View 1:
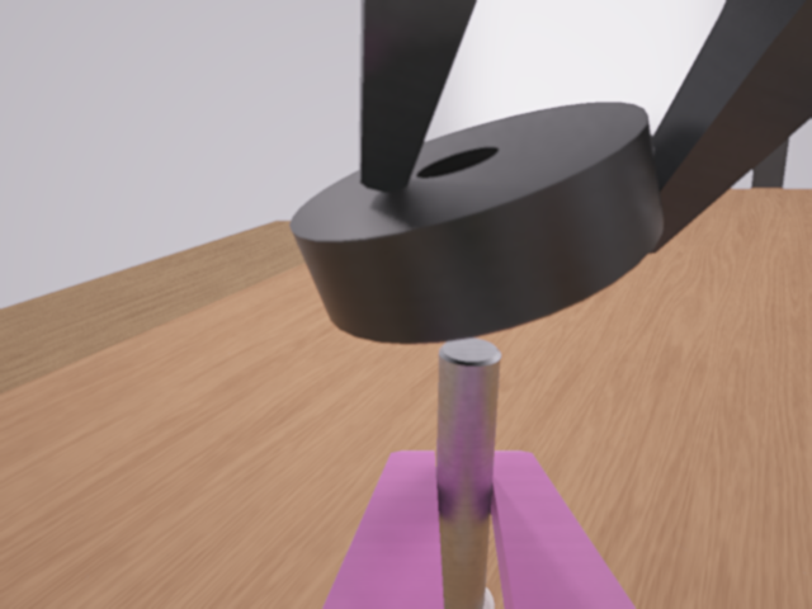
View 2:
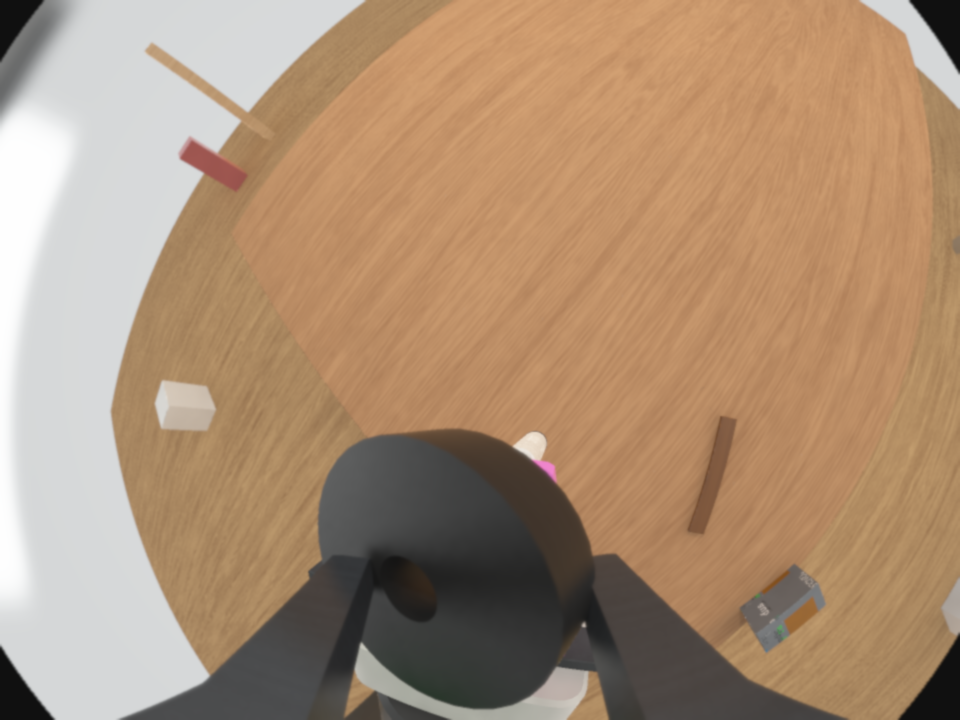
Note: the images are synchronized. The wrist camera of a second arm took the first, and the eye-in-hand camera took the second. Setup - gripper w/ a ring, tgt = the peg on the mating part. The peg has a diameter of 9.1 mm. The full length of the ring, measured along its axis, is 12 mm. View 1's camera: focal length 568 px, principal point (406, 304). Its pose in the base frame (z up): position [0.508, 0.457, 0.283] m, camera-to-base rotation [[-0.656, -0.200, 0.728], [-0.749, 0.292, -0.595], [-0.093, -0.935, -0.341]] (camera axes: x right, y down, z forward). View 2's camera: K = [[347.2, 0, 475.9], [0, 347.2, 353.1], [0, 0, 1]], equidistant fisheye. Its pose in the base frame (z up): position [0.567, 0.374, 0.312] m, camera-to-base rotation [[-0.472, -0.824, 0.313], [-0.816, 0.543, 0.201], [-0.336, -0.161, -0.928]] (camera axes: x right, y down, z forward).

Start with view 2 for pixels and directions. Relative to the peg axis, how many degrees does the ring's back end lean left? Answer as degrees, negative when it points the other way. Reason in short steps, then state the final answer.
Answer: Leading end at (460, 559)
10 mm back along its center line: (418, 583)
If it were straight, that would be at (438, 588)
The difference has a component of 22.5 px left
At about 7.0 px/mm, that's 22.5 / 7.0 = 3.2 mm
Its back end leans asin(3.2 / 10) = 19° that way, so its leading end points right
=> 19

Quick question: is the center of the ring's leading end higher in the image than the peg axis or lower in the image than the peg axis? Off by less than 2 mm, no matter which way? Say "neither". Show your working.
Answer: Leading end at (460, 559), peg at (484, 509)
Gap along the axis ≈ 15.6 mm
Pushed straight on, it lands at (483, 527)
Its miss has a component of 18.8 px down in the image
Scale that way ≈ 4.6 px/mm
Offset = 18.8 / 4.6 = 4.1 mm
=> Lower
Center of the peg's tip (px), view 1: (469, 349)
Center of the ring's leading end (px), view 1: (483, 253)
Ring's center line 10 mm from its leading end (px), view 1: (462, 180)
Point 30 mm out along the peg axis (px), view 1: (479, 135)
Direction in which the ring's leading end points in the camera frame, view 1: [0.31, 0.86, 0.41]
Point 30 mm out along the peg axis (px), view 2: (425, 577)
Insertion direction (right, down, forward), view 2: [0.25, 0.14, 0.96]
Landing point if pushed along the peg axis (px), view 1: (477, 361)

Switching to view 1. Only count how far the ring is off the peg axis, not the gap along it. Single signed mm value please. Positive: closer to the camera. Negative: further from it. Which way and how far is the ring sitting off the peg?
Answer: 3.9

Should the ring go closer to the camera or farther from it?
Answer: Farther
